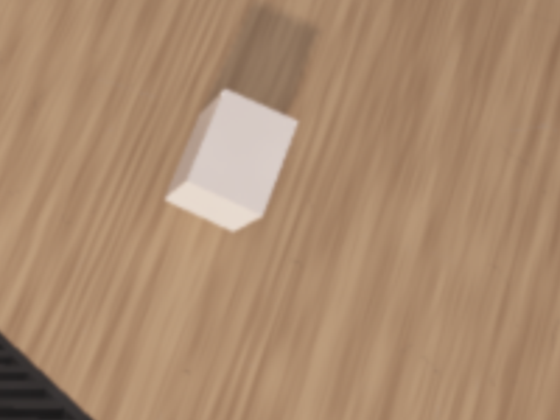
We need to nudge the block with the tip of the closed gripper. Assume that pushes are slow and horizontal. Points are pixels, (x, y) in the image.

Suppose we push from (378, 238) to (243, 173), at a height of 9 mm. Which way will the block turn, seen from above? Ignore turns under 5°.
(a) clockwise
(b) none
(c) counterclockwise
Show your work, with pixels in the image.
In the image, it goes mostly left.
The center of mass is at (229, 161). Projected to the push's height, it's at (225, 164).
The push's line passes through the center of mass.
Pushing left, through the center of mass, slides it with almost no turn.
Answer: b
